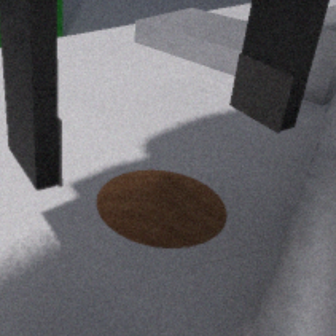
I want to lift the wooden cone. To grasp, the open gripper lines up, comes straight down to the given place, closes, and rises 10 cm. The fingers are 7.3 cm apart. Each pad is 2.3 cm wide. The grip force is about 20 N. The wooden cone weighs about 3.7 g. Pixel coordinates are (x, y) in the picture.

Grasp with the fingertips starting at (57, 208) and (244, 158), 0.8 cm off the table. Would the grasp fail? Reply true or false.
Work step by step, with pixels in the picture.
Way in: clear.
The fingers overlap it by 0.3 cm from their tips.
They meet a corner or a slope.
That's too steep for friction to hold.
Answer: true
